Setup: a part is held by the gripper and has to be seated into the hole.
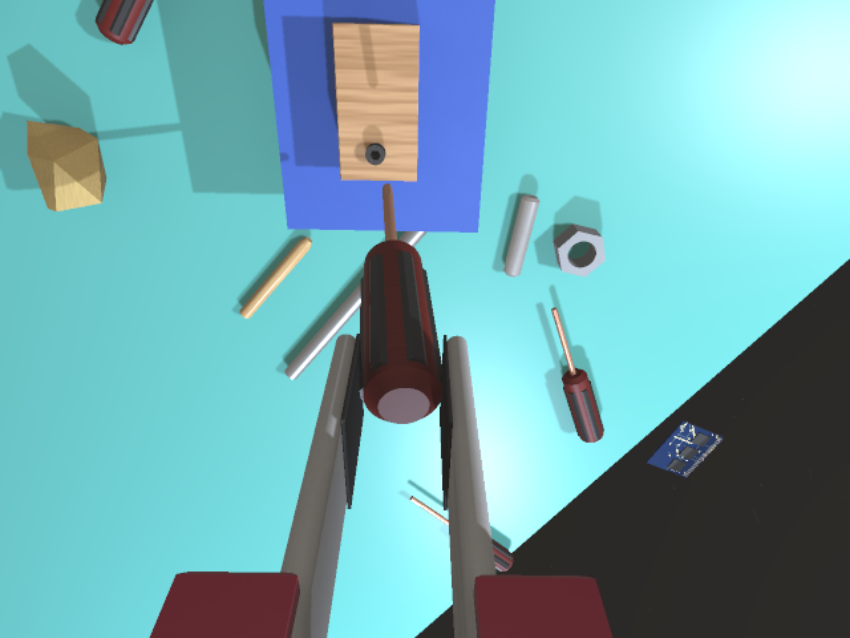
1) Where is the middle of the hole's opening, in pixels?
(375, 155)
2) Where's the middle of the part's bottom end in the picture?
(387, 187)
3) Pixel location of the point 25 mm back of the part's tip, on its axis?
(389, 218)
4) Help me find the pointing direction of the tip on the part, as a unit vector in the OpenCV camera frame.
[-0.08, -0.61, 0.79]
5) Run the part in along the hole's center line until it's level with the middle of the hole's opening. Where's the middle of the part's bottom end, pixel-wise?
(389, 175)
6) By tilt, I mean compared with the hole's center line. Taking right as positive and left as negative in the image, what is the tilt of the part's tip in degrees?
-5°
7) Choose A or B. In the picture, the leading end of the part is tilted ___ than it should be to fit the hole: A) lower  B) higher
B
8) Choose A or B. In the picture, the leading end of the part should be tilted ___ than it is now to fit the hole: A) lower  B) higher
A
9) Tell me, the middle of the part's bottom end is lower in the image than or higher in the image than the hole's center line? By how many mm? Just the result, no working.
8 mm lower
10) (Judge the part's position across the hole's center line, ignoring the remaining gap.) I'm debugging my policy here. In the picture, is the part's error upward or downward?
Downward
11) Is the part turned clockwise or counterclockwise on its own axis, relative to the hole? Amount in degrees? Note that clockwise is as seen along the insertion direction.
Hard to tell from this view: probably between 27° clockwise and 6° counterclockwise. I'd look again from closer, or from another side.
